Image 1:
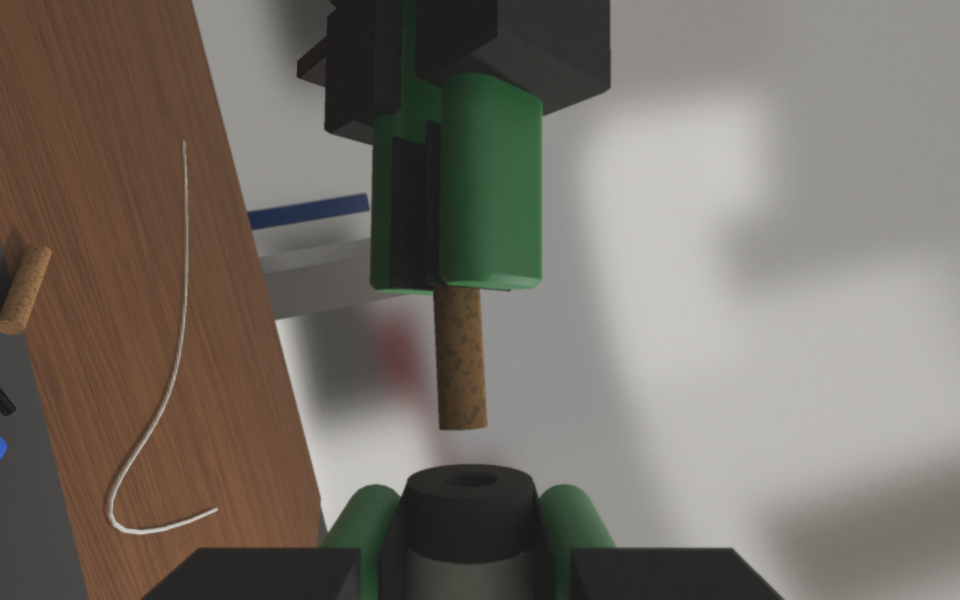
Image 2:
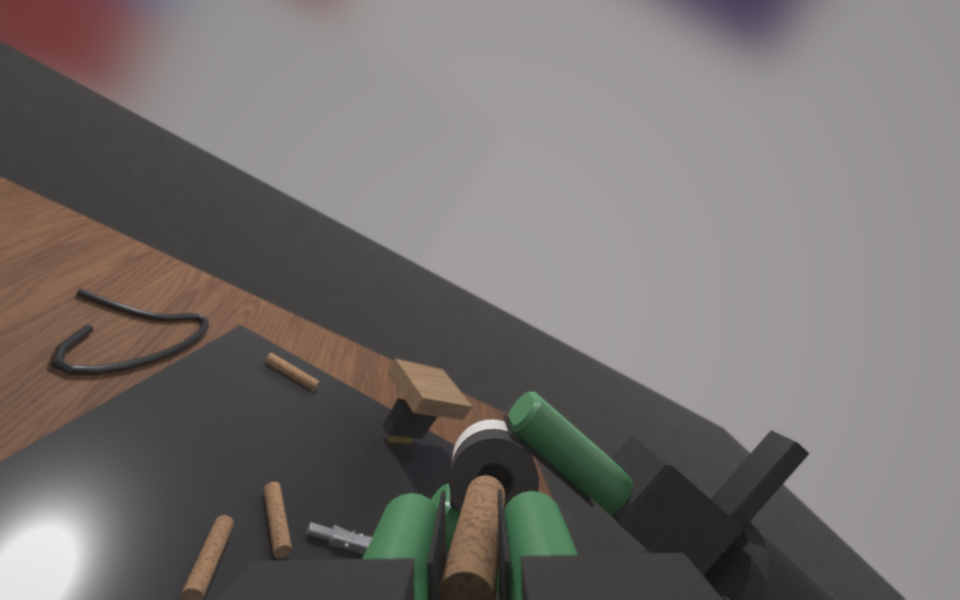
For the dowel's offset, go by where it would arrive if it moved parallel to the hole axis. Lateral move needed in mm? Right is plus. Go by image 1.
1.4 mm
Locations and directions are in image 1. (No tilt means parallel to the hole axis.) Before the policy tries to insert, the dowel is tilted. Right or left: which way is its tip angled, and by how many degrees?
Right, 3 degrees
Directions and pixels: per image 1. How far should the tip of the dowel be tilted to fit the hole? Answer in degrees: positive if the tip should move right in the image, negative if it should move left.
-3°
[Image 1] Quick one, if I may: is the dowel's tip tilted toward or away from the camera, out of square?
Toward
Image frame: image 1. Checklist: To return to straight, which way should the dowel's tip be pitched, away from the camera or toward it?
The tip should be pitched 4° away from the camera.
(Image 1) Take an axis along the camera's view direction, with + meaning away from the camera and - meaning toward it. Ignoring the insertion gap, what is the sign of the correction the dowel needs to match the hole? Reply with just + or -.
-
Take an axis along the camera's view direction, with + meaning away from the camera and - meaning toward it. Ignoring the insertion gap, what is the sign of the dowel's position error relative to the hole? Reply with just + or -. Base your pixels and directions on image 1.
+
